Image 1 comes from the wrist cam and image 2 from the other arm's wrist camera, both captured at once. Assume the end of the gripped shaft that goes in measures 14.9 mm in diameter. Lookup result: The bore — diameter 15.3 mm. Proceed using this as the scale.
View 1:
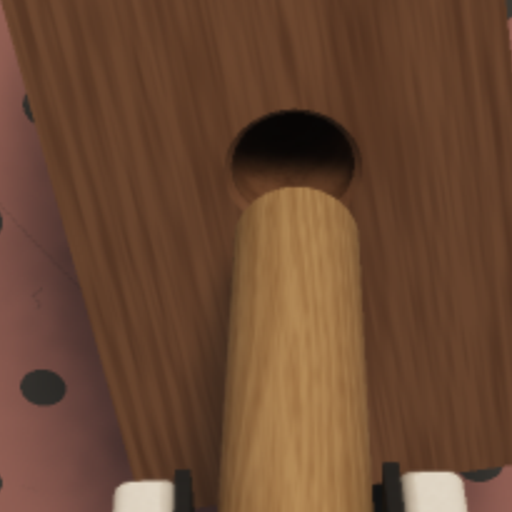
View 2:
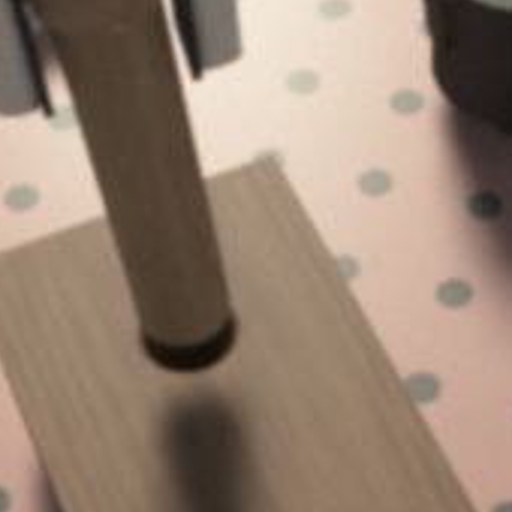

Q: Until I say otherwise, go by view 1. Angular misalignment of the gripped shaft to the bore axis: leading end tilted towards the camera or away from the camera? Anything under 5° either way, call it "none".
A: none

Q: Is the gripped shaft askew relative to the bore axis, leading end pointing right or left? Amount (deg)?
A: Right, 1.9°

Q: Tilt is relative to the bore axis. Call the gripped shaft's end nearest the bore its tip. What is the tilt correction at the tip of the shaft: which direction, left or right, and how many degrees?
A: Left, 1.9°

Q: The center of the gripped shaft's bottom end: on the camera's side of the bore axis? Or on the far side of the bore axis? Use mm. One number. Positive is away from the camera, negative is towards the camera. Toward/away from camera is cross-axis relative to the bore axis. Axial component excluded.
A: 3.4

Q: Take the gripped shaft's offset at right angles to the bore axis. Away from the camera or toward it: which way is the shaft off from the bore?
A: away

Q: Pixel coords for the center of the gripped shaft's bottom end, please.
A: (296, 241)

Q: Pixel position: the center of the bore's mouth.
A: (293, 170)

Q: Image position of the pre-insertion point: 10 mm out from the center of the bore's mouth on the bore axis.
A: (295, 212)

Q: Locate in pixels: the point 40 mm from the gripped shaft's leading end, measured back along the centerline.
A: (295, 448)

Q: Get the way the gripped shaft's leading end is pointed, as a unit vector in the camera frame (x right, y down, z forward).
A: [0.08, -0.53, 0.84]

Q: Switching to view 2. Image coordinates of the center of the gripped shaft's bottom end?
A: (184, 307)

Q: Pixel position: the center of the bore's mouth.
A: (188, 332)

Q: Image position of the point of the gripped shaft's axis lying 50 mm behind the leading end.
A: (120, 66)

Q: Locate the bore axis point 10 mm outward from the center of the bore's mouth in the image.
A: (180, 294)

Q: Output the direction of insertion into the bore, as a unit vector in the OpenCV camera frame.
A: [0.04, 0.47, 0.88]

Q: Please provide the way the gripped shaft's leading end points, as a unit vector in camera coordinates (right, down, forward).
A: [0.08, 0.48, 0.88]

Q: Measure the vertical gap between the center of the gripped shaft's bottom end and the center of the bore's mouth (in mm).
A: 11.0 mm

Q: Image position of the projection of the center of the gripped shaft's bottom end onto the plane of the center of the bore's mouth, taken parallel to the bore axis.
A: (192, 348)

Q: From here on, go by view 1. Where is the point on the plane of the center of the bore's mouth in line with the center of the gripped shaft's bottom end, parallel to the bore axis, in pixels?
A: (293, 194)
